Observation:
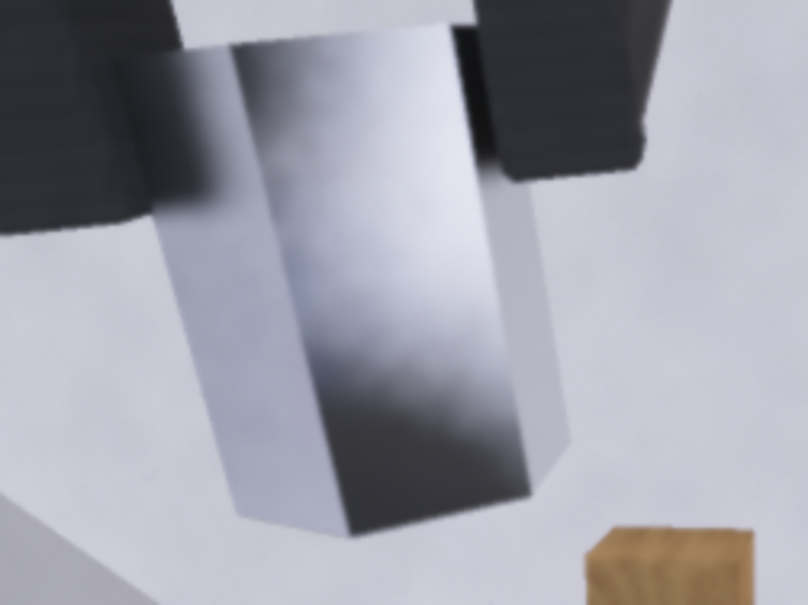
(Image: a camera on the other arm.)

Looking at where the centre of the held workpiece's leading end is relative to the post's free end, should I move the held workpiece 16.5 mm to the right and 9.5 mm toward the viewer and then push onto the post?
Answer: No. Swing the held workpiece's rear end 7° to the right and 7° away from the viewer, pivoting on its leading end. Then make that move, and slide it straight on.
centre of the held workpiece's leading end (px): (412, 481)
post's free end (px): (673, 542)
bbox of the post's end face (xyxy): [581, 525, 755, 561]
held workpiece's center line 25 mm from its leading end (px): (324, 78)
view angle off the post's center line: 78°
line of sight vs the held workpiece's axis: 74°
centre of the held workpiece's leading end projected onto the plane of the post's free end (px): (415, 520)
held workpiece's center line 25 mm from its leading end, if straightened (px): (382, 79)
